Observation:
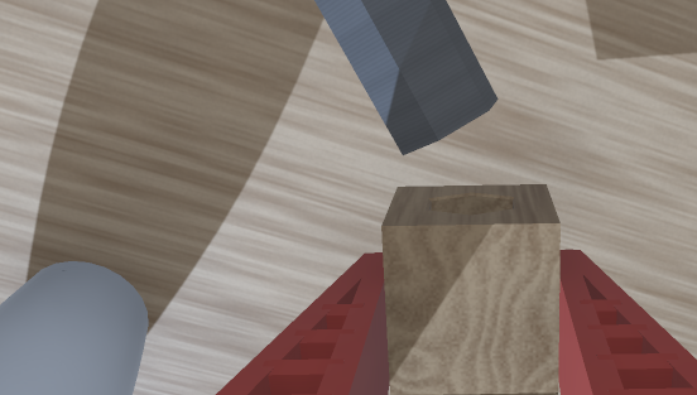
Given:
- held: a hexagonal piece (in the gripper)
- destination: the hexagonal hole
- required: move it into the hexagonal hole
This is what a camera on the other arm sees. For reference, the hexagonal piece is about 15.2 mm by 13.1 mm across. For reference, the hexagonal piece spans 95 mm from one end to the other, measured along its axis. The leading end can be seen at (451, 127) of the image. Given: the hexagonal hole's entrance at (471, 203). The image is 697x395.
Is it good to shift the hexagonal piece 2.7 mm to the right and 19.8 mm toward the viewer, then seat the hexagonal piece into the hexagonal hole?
No. That move goes the wrong way. Tilt the hexagonal piece's rear end 27° to the right, pivoting on its leading end. Roll it 11° anticlockwise, as seen from its rear end. Move the hexagonal piece 2.7 mm to the right and 19.8 mm away from the viewer. Then guide it straight in.
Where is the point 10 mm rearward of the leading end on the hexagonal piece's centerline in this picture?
(413, 59)
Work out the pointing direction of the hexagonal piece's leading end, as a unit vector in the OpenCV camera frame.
[0.48, 0.84, 0.28]
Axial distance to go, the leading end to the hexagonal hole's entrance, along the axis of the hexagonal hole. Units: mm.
14.9 mm
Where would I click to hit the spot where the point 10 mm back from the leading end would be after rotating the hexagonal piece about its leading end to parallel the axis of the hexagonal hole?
(448, 49)
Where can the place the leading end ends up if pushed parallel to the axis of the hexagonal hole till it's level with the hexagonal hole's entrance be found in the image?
(453, 235)
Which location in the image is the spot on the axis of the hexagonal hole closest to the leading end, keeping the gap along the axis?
(469, 108)
